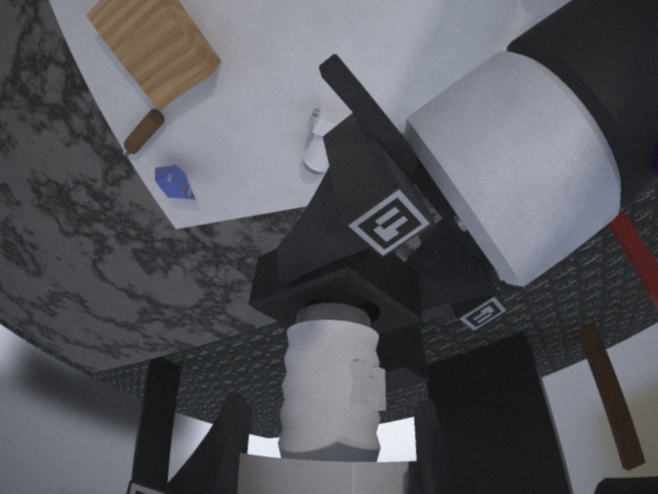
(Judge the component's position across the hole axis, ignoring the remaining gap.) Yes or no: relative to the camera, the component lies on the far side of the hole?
No
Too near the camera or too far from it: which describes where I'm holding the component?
Too near the camera.
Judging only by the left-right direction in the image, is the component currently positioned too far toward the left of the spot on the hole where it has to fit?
Yes
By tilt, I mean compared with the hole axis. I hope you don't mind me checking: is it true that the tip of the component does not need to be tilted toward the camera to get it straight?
Yes
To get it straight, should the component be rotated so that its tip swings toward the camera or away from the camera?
Away from the camera
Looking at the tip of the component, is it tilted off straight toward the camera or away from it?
Toward
